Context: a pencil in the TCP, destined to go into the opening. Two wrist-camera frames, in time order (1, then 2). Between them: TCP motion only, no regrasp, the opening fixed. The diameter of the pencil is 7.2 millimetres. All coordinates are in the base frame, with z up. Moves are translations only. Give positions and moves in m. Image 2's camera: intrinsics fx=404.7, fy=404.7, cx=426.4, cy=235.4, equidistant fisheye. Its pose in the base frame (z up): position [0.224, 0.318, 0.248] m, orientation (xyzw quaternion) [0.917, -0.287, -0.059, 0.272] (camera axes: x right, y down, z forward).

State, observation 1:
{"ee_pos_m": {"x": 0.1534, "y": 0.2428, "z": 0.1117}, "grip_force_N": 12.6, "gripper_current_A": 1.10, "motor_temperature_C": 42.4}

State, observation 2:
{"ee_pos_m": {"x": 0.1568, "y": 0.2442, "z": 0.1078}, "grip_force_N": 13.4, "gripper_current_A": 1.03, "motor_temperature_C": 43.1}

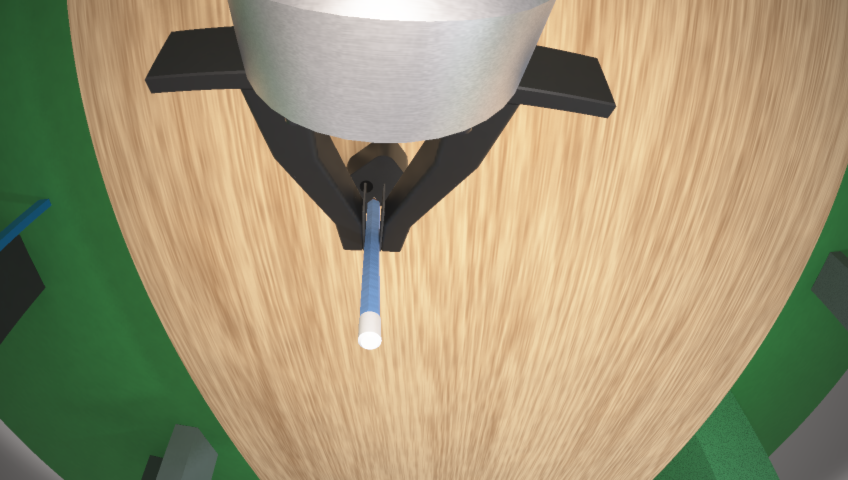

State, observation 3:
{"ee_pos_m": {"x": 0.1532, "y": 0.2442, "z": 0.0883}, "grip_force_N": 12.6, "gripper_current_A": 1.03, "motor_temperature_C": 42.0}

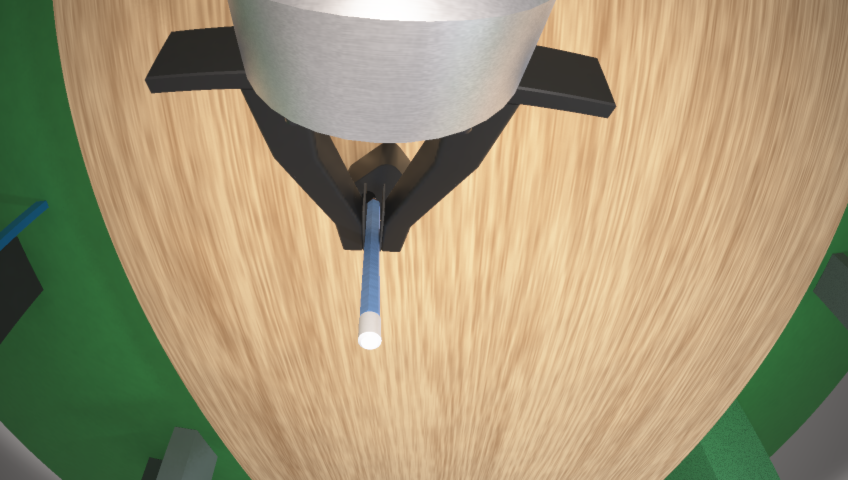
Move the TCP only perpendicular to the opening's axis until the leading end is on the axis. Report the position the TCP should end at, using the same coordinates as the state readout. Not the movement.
{"x": 0.1504, "y": 0.2463, "z": 0.0883}

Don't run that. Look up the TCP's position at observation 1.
{"x": 0.1534, "y": 0.2428, "z": 0.1117}

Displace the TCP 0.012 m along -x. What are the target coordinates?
{"x": 0.1412, "y": 0.2442, "z": 0.0883}
